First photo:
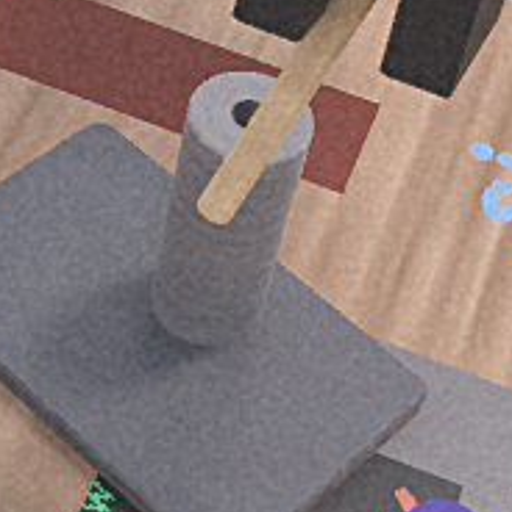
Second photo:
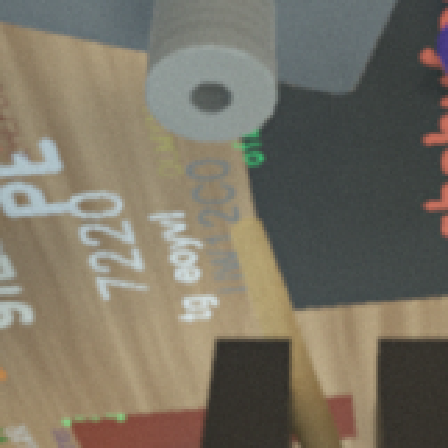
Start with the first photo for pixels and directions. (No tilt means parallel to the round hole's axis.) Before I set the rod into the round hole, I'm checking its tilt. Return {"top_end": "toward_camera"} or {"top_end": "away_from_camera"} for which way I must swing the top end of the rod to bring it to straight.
{"top_end": "toward_camera"}

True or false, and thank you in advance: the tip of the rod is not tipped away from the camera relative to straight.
True

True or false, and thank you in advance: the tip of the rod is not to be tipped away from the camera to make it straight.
False

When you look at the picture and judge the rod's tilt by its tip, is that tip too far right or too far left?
The tip is too far left.

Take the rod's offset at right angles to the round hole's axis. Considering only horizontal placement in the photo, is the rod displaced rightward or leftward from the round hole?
It's displaced leftward.

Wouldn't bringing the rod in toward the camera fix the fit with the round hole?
No

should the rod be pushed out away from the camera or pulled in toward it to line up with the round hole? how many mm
pushed out away from the camera, 21.4 mm

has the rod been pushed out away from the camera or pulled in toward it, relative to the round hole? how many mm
pulled in toward the camera, 21.4 mm
